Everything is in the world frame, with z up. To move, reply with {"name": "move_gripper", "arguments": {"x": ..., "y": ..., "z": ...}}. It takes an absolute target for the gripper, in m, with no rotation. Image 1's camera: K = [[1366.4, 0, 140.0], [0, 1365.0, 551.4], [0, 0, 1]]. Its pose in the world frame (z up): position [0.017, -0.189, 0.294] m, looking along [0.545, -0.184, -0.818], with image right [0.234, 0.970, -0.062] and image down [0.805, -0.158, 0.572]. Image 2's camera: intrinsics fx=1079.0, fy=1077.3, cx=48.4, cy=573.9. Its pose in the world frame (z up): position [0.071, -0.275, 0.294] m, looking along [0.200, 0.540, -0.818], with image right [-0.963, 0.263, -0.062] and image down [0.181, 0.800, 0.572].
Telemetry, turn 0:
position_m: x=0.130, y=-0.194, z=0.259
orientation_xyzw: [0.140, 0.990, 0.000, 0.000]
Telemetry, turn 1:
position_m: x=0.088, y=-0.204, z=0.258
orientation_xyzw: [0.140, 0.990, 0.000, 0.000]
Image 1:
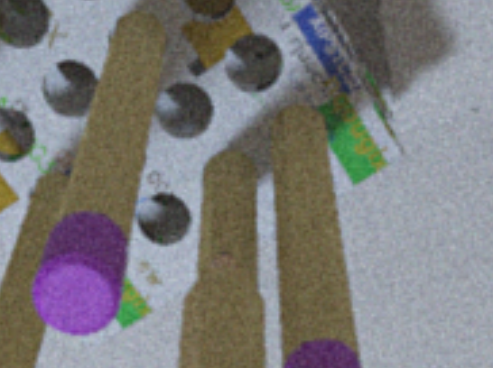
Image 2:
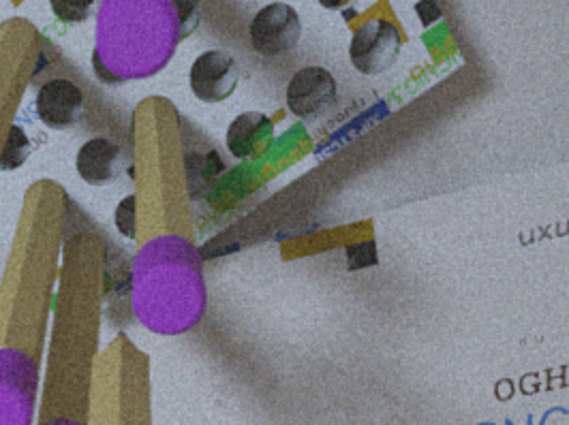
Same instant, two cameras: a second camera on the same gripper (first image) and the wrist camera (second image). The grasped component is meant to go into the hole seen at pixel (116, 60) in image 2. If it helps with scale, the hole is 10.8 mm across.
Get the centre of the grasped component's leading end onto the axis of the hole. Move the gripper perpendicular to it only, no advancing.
{"name": "move_gripper", "arguments": {"x": 0.083, "y": -0.233, "z": 0.258}}

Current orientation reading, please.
[0.140, 0.990, 0.000, 0.000]
